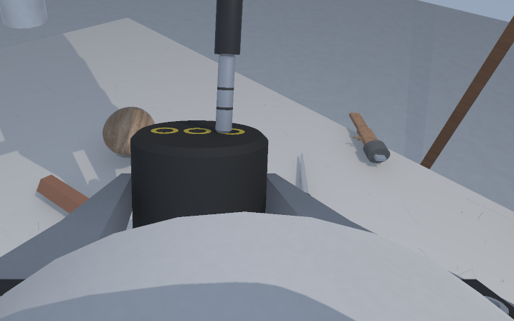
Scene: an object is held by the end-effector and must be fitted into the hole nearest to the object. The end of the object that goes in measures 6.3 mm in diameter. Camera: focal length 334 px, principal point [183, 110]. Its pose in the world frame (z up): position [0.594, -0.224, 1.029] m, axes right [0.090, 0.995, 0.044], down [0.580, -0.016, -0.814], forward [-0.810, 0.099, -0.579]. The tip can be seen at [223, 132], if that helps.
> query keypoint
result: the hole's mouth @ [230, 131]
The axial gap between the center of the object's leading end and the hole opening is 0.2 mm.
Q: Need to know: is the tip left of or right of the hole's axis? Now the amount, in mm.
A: left, 2.8 mm
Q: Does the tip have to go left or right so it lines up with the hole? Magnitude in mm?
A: right, 2.8 mm
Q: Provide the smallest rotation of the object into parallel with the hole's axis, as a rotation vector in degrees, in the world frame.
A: [2, 1, 1]
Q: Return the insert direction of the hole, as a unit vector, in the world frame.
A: [0.45, 0.00, -0.89]
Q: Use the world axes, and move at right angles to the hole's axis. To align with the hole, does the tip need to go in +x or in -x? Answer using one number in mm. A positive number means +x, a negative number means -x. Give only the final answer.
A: -1.7
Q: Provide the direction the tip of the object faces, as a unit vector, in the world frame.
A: [0.47, -0.03, -0.88]
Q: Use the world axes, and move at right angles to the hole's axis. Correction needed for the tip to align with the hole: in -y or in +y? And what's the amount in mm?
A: +y, 3.3 mm
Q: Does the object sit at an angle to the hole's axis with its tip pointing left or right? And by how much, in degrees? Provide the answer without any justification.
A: left, 2 degrees
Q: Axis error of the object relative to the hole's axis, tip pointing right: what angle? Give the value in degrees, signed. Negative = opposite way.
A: -2
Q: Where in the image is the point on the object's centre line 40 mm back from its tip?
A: [228, 27]
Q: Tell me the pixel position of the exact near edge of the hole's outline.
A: [230, 133]
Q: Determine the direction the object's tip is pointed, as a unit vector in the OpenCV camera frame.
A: [-0.03, 0.99, 0.13]
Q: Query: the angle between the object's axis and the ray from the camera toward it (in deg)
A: 79 degrees
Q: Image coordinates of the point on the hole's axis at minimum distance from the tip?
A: [230, 130]
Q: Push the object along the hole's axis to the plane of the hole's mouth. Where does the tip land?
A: [223, 132]
